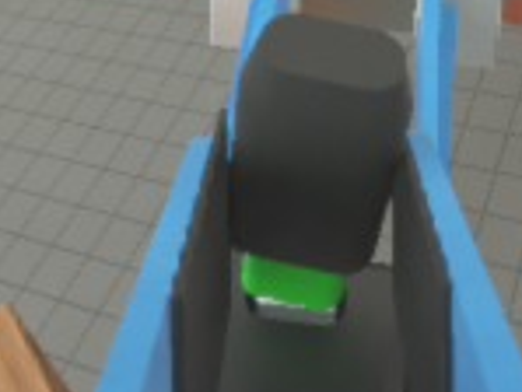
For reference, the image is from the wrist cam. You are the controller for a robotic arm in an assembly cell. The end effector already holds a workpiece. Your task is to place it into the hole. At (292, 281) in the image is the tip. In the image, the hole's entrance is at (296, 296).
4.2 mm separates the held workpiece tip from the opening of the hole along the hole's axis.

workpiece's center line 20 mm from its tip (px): (309, 184)
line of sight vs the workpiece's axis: 28°
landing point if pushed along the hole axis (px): (292, 299)
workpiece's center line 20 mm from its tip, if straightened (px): (288, 179)

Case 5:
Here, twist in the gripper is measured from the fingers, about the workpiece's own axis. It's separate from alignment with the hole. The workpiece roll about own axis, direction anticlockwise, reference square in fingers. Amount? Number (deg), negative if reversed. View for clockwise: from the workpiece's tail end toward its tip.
-12

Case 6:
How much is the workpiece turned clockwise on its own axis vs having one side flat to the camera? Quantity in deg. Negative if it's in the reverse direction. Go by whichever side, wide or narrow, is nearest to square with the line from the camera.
2

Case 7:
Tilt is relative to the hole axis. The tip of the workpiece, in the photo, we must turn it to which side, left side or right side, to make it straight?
right

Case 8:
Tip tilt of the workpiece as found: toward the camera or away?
As found, the tip is tilted 2° away from the camera.

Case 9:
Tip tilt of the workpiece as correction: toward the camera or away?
As correction, the tip should be tilted 2° toward the camera.

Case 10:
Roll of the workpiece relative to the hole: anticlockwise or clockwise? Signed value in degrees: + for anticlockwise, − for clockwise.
-2
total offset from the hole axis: 1 mm
